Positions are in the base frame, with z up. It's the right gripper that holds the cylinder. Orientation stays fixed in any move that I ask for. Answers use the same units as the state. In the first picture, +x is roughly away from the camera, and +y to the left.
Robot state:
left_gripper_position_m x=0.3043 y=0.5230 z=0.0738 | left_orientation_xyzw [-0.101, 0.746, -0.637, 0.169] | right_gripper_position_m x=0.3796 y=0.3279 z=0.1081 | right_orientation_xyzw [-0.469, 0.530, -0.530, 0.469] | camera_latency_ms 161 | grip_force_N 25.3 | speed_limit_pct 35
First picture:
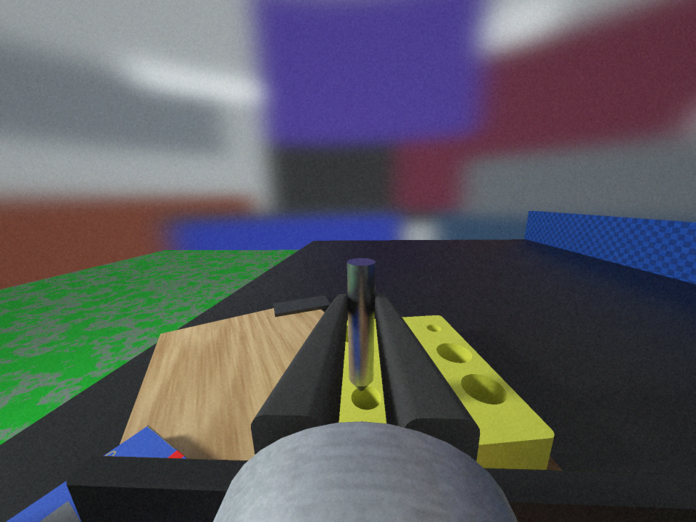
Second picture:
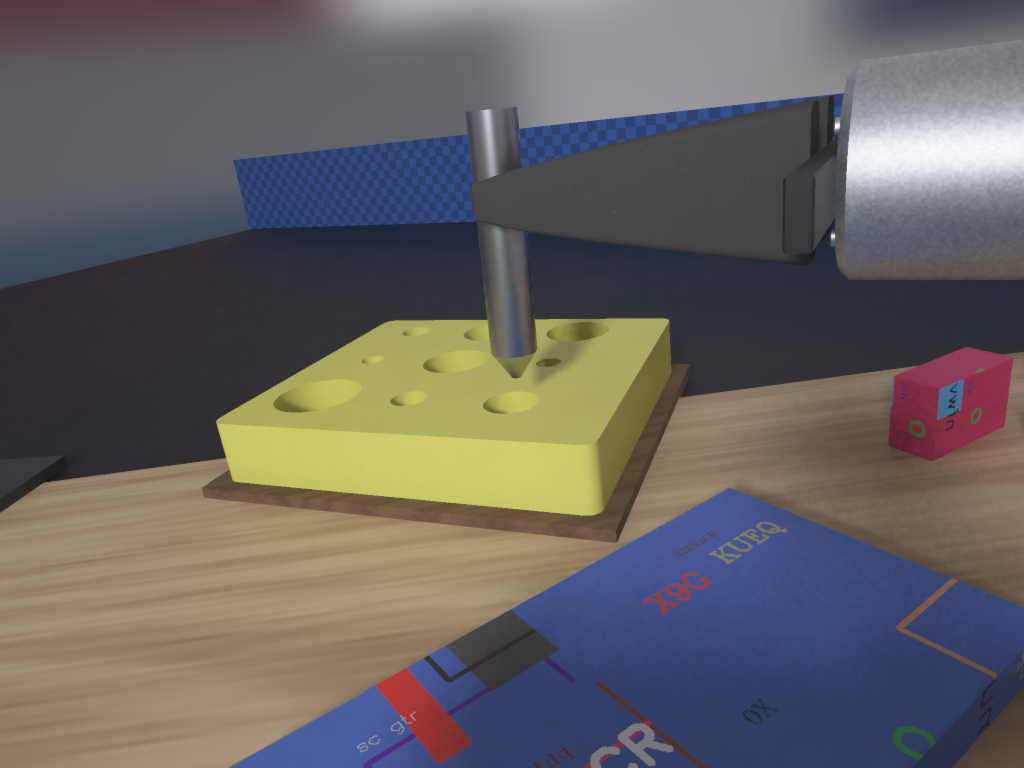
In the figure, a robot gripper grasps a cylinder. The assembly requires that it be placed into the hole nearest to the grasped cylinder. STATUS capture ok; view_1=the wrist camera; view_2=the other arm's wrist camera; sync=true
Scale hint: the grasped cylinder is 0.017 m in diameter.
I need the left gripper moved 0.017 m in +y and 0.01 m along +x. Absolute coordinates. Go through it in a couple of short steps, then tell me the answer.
Now at x=0.3043 y=0.5230 z=0.0738
Move by x=0.0100 y=0.0170 z=0.0000
x: 0.3043 + 0.0100 = 0.3143
y: 0.5230 + 0.0170 = 0.5400
z: 0.0738 + 0.0000 = 0.0738
Final answer: x=0.3143 y=0.5400 z=0.0738
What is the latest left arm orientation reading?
[-0.101, 0.746, -0.637, 0.169]
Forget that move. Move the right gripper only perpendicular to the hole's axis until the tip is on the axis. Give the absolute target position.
x=0.3849 y=0.3237 z=0.1081
